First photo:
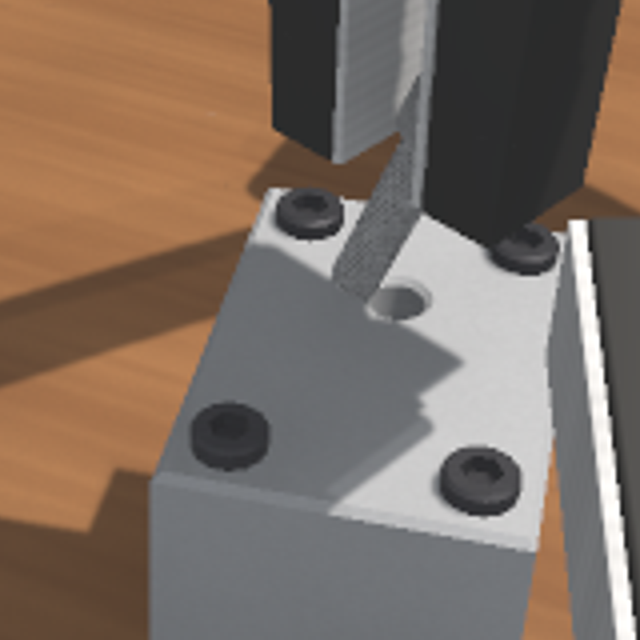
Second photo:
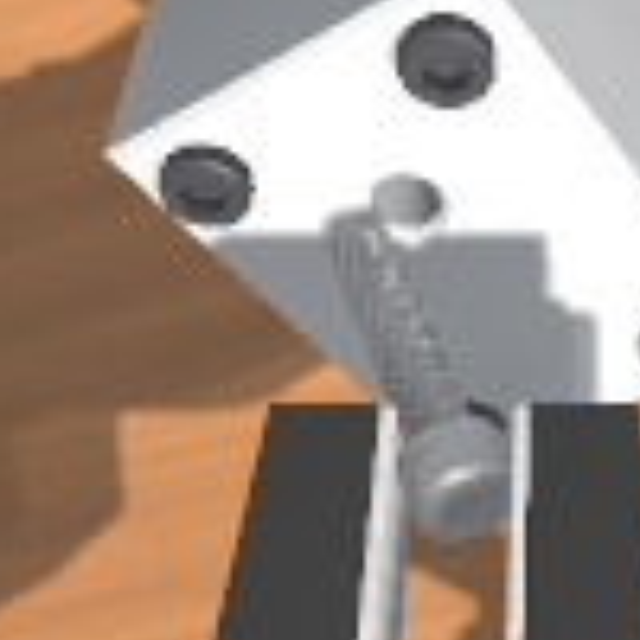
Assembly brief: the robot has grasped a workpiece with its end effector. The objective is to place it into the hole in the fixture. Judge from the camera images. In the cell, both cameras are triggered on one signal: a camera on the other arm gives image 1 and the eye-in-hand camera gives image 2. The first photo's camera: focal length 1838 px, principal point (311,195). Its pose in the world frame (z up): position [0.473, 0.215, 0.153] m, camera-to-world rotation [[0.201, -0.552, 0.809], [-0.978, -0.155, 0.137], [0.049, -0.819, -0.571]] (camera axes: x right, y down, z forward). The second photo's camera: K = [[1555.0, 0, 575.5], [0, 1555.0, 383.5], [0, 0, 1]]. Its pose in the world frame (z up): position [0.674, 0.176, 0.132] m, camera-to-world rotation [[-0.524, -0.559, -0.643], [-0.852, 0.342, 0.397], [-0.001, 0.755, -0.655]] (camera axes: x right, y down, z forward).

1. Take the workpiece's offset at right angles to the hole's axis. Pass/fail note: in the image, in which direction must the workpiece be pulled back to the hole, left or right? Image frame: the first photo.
Right

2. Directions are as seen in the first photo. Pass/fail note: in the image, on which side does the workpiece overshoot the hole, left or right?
Left

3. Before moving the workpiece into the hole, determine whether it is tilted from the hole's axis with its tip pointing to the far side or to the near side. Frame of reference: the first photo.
far side

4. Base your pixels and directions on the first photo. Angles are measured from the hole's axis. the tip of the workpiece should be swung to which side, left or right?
right

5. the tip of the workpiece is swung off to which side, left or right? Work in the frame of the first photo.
left
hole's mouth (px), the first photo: (397,297)
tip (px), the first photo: (354,278)
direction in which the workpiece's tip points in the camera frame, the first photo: [-0.31, 0.61, 0.73]
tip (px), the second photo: (357,241)
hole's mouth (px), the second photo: (405,208)
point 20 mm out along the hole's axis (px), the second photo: (383,409)
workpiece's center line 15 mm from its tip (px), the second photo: (416,379)
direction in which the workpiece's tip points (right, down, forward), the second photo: [-0.36, -0.71, 0.61]
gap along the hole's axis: 1.4 mm
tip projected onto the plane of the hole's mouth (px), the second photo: (359,229)
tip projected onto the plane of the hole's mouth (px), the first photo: (353,289)

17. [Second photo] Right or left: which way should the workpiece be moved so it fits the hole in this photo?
right

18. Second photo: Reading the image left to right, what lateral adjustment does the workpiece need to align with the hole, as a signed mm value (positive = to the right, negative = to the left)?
+3.2 mm

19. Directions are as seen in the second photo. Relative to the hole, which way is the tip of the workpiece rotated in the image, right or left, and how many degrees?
Left, 21 degrees

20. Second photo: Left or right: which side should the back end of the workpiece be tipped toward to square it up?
Left
